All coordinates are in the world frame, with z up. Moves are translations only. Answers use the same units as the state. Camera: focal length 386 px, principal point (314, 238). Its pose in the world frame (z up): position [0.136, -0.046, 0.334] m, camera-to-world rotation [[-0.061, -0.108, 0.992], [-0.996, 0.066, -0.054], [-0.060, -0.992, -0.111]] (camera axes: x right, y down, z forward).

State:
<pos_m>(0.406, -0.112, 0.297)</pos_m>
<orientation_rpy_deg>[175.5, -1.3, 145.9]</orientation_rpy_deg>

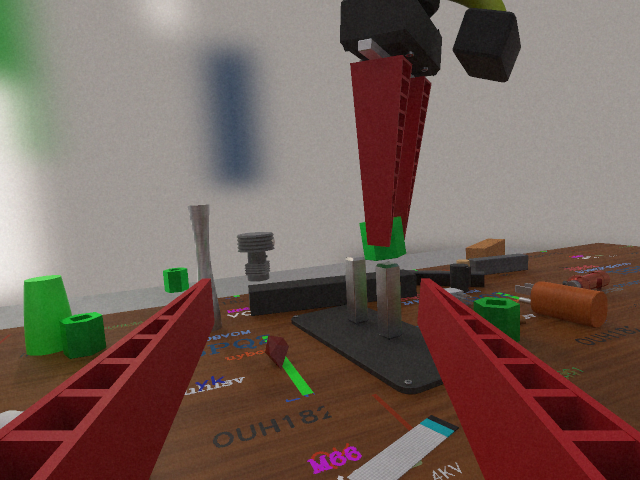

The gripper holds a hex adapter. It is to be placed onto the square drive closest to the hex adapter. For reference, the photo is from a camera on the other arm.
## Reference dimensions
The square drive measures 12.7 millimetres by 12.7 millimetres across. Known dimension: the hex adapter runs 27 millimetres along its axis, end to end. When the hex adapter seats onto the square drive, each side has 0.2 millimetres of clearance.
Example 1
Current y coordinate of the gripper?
-0.112 m
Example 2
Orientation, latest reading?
[175.5, -1.3, 145.9]
